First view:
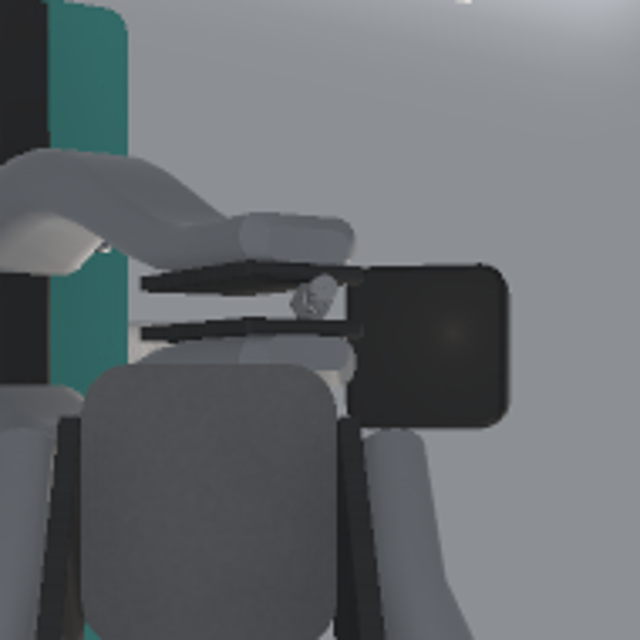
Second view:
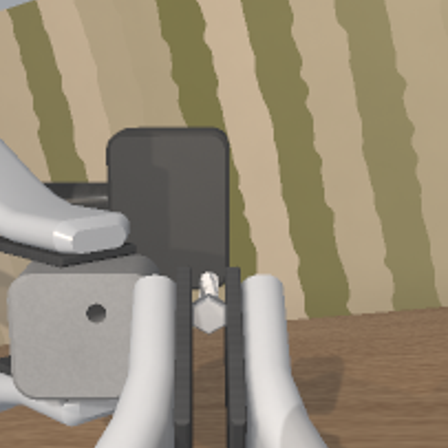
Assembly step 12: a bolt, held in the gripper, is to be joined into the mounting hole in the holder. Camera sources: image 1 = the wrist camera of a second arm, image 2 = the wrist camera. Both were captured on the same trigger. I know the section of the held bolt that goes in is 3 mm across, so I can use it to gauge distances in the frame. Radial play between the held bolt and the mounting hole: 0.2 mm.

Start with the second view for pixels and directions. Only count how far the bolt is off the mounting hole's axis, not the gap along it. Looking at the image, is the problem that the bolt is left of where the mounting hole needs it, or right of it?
It's right of it.
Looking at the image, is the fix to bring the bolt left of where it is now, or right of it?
The fix is to bring it left.
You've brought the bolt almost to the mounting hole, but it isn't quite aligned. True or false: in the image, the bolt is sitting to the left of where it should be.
False
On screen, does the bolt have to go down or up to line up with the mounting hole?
Down
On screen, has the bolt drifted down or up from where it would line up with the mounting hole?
Up
